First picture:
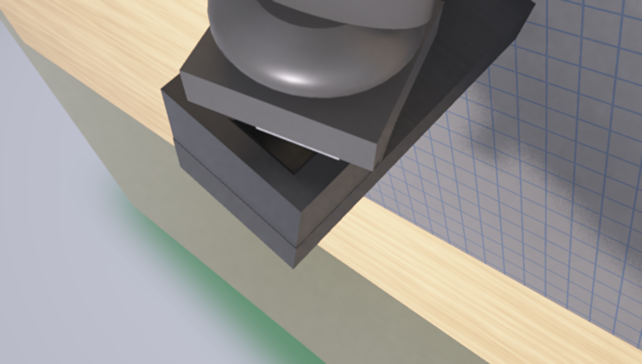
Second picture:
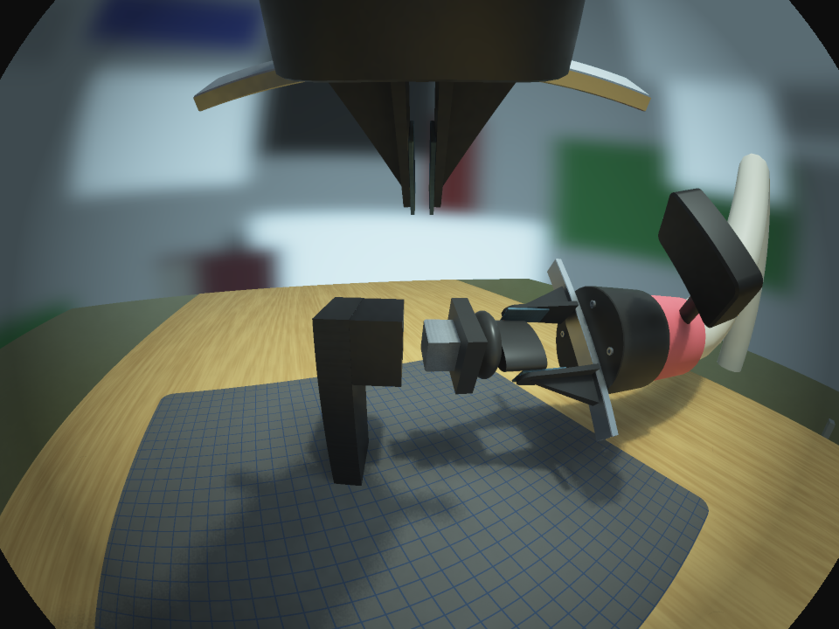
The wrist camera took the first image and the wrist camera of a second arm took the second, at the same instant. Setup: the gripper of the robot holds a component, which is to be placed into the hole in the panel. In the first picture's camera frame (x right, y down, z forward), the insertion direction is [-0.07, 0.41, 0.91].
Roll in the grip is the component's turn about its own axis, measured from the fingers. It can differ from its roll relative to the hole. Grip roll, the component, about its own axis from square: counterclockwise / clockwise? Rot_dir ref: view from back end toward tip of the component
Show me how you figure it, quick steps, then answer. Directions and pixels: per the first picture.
Across its tip, its midline runs from (277, 97) to (354, 126)
Square in the fingers, that would run from (273, 111) to (357, 111)
So it's rolled about 24° clockwise
Final answer: Clockwise

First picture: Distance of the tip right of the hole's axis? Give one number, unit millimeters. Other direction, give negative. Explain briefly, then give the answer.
Tip at (315, 111), hole at (291, 117)
Gap along the axis ≈ 11.9 mm
Pushed straight in, it lands at (312, 135)
Its miss has a component of 22.2 px right
Scale that way ≈ 4.0 px/mm
Offset = 22.2 / 4.0 = 5.6 mm
Final answer: +5.6

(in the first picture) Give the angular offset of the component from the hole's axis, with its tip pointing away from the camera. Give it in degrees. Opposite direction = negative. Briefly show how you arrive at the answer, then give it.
If it were straight, the component would be seen about 30° from end-on
It's seen about 35° from end-on
Its back end leans 35 - 30 = 5° away from the camera, so its tip points toward the camera
Final answer: -5

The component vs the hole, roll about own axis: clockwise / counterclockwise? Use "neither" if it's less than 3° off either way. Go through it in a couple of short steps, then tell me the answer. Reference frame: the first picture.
Across its tip, its midline runs from (277, 97) to (354, 126)
Matched to the hole, that would run from (285, 89) to (347, 135)
So it's rolled about 18° counterclockwise
Final answer: Counterclockwise

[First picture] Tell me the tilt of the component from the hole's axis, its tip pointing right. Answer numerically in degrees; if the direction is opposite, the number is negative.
+4

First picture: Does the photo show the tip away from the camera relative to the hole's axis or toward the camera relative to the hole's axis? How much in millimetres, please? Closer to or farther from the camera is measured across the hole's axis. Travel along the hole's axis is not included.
4.5 mm toward

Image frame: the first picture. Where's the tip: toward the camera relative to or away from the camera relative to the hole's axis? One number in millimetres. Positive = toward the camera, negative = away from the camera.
+4.5

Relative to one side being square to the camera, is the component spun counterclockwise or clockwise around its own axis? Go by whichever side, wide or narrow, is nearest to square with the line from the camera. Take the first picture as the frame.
Clockwise
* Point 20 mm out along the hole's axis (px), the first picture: (295, 73)
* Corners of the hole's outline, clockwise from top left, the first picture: (233, 118), (289, 68), (349, 117), (293, 170)
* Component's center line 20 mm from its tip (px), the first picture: (315, 56)
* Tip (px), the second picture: (424, 345)
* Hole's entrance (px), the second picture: (402, 340)
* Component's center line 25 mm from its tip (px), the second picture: (467, 344)
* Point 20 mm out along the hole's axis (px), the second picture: (437, 341)
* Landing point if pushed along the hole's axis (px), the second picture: (402, 344)

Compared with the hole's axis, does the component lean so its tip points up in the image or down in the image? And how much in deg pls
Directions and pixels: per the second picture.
2° down

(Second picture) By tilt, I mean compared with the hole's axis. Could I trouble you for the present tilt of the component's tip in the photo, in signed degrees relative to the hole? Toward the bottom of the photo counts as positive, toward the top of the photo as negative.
+2°
